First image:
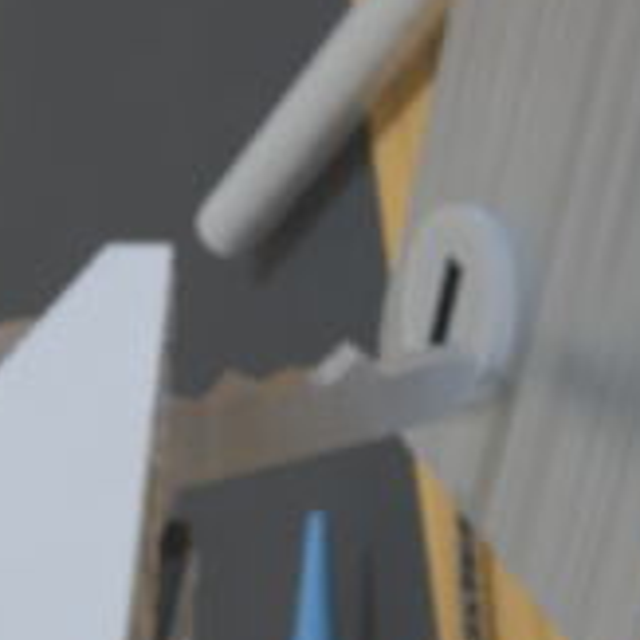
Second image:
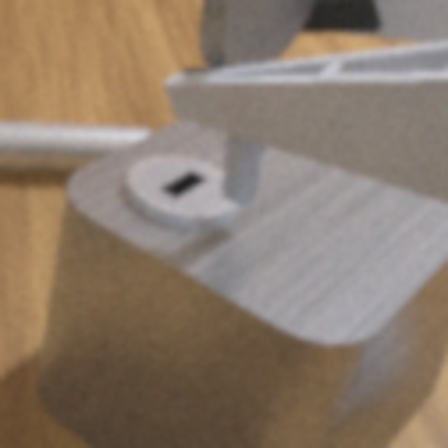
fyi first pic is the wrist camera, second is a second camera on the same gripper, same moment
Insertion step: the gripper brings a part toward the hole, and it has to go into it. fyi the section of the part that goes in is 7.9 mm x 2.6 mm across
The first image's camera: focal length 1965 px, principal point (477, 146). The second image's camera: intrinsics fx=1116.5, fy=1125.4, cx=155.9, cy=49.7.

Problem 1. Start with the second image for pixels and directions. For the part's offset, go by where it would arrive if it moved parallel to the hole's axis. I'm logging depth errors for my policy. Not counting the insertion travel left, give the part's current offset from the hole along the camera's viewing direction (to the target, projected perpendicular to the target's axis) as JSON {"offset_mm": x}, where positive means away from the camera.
{"offset_mm": -5}

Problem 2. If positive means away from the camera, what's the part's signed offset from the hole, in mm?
-5 mm

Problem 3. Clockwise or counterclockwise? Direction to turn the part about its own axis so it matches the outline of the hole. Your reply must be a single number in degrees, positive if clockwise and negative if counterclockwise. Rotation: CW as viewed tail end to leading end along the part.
-1

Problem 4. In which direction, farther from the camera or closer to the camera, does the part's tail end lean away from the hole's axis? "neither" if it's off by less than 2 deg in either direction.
closer

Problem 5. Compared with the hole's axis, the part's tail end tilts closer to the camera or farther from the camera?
closer

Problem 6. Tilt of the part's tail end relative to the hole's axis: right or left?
left

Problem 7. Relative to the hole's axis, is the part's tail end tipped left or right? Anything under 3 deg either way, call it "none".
left

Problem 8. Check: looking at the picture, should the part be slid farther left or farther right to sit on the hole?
Farther left

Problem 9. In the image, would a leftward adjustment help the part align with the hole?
Yes
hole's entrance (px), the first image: (445, 306)
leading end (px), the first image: (471, 361)
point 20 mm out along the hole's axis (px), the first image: (222, 302)
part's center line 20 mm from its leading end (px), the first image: (233, 420)
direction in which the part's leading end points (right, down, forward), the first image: [0.90, -0.18, 0.39]
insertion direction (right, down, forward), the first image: [0.88, 0.06, 0.47]
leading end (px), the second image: (243, 201)
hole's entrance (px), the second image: (183, 184)
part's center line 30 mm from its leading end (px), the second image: (260, 31)
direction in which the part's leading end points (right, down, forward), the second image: [-0.03, 0.81, 0.59]
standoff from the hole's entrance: 2 mm
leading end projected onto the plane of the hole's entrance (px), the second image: (239, 214)
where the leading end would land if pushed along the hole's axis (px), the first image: (497, 361)
